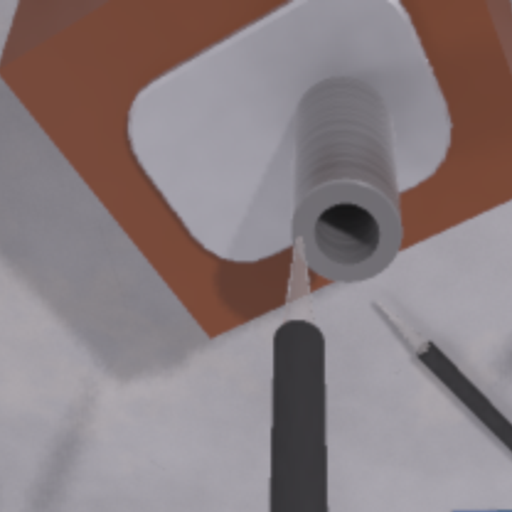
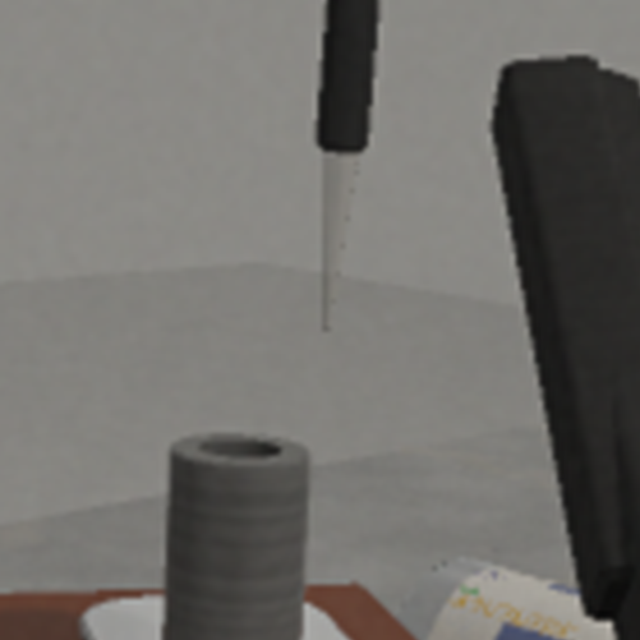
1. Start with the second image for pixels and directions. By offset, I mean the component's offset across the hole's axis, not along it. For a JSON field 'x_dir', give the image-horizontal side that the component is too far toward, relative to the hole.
right
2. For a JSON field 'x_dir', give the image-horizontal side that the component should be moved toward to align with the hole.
left
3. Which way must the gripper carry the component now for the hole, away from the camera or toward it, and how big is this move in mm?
Toward the camera, 5 mm.
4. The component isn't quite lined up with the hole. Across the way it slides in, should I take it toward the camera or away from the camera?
toward
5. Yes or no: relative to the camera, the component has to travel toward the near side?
Yes
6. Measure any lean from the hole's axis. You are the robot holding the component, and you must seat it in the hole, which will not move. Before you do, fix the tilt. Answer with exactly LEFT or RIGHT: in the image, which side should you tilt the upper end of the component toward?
LEFT
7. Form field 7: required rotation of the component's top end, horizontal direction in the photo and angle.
Left, 1.7°
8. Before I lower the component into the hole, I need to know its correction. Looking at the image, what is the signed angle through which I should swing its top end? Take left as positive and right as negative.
1.7°
